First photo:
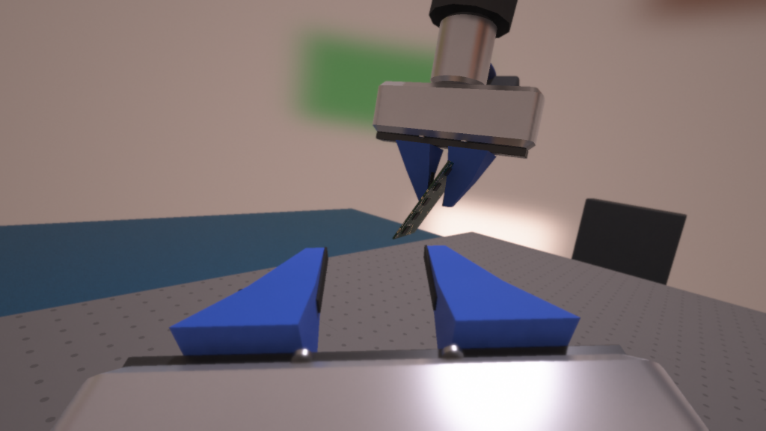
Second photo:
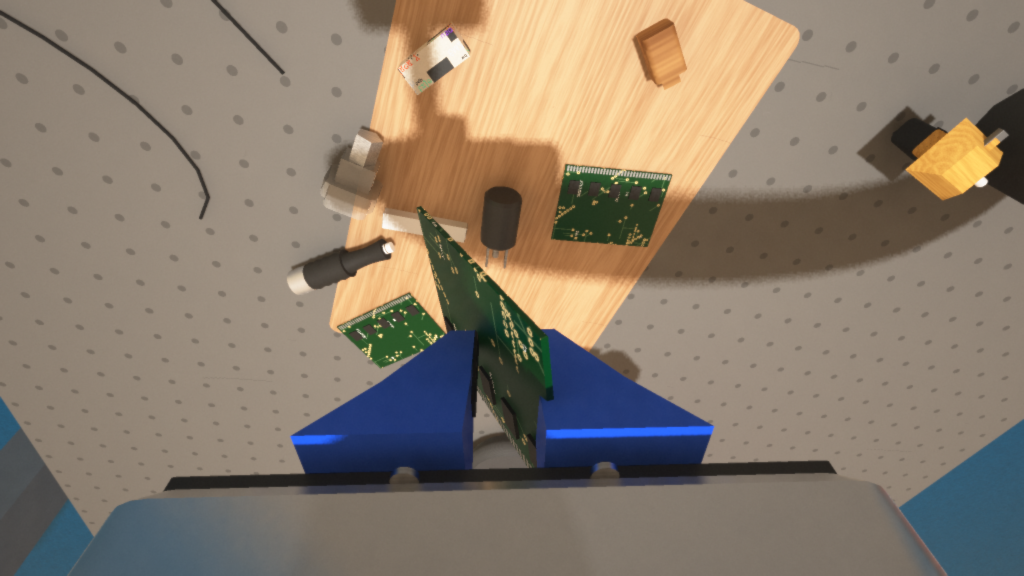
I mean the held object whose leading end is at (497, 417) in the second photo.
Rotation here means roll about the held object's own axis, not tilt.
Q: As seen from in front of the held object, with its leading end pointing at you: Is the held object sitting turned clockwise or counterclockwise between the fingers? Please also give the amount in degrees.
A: Clockwise, 26 degrees
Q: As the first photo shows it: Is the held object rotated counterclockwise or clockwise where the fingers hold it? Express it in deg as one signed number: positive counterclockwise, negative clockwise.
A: -26
